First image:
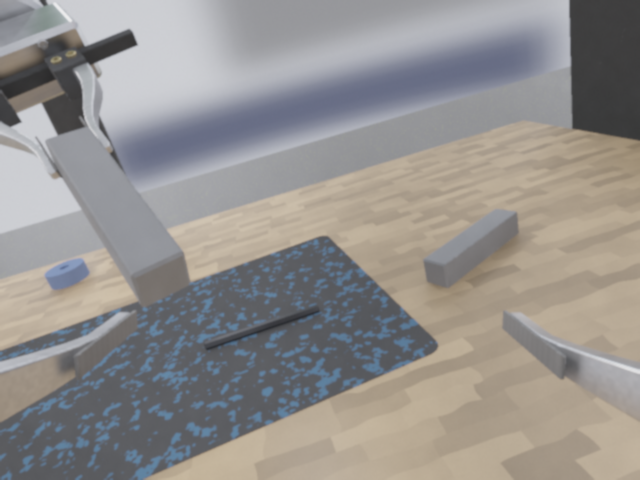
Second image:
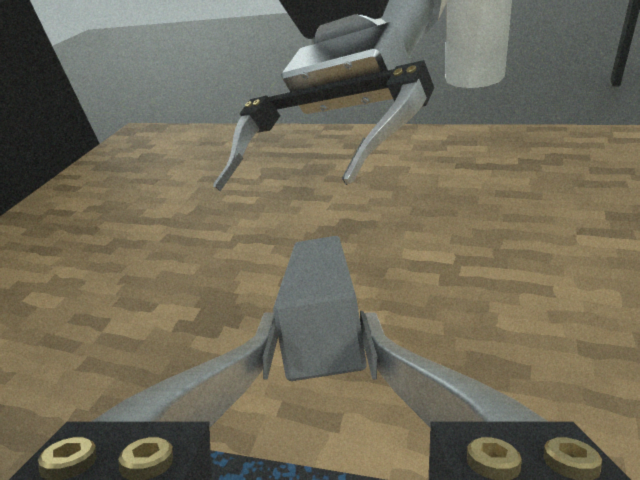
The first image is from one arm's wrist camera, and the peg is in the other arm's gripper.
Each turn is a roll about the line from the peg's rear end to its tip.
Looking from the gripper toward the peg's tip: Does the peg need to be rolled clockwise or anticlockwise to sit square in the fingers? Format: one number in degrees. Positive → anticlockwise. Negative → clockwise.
-9
